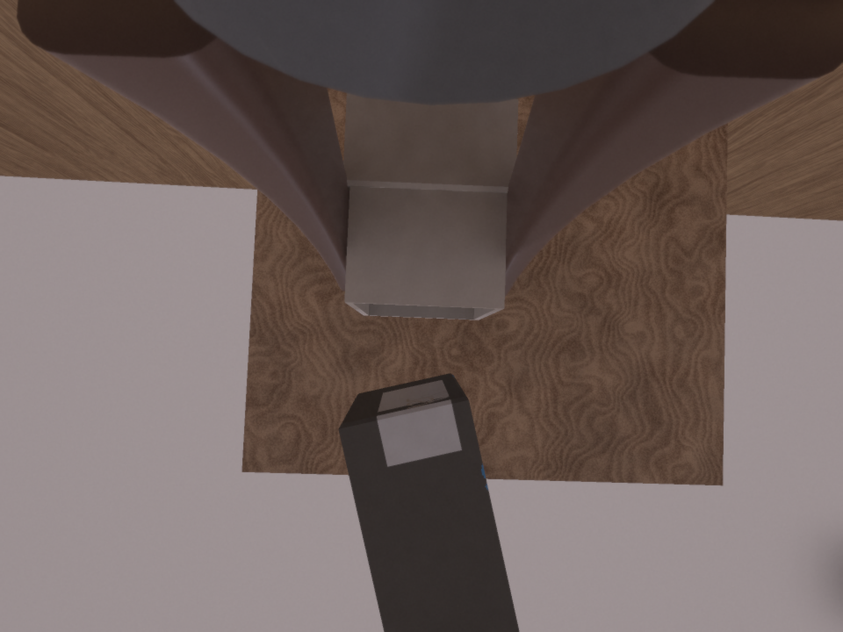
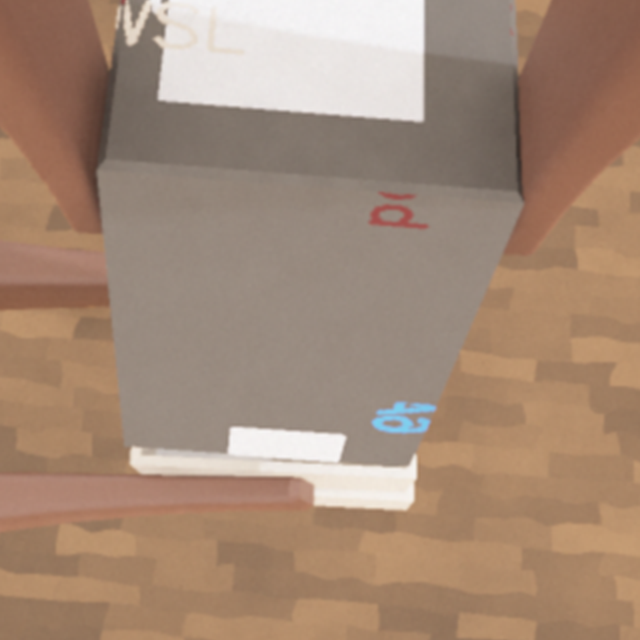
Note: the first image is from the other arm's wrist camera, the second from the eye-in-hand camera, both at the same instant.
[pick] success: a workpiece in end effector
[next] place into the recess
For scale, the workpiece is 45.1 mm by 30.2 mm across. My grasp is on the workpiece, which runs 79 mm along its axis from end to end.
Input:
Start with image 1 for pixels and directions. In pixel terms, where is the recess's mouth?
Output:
(422, 312)
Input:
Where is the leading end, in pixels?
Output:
(403, 394)
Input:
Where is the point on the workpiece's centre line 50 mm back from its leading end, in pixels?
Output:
(444, 576)
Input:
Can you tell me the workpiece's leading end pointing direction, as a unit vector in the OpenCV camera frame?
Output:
[-0.21, -0.98, -0.03]
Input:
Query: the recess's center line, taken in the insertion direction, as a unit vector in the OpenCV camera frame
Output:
[0.04, -1.00, 0.06]
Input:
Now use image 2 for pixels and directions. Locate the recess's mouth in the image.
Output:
(277, 372)
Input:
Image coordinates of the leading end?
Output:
(272, 372)
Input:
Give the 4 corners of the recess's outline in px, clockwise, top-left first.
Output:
(153, 279), (412, 290), (406, 468), (140, 455)
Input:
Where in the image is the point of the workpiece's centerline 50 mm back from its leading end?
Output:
(296, 209)
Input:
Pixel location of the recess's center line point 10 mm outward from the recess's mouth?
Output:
(276, 361)
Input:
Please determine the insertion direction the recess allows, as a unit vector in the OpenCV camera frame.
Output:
[0.03, 0.22, 0.97]
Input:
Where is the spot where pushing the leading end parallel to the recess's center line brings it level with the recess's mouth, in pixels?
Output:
(276, 394)
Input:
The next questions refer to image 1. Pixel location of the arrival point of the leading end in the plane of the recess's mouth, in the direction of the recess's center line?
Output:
(407, 312)
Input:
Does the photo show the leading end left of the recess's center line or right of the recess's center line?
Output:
Left
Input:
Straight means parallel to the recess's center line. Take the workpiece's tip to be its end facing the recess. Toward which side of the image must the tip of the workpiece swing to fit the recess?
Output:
Right
